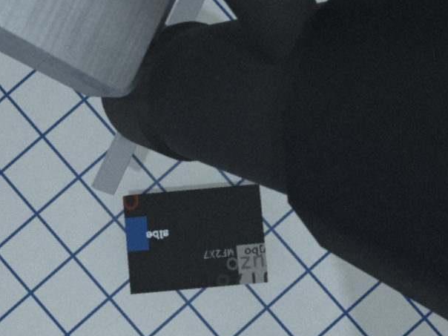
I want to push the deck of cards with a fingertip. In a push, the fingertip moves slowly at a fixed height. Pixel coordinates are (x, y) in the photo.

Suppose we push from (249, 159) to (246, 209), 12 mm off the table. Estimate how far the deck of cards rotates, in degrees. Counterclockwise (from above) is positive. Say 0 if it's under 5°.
-22
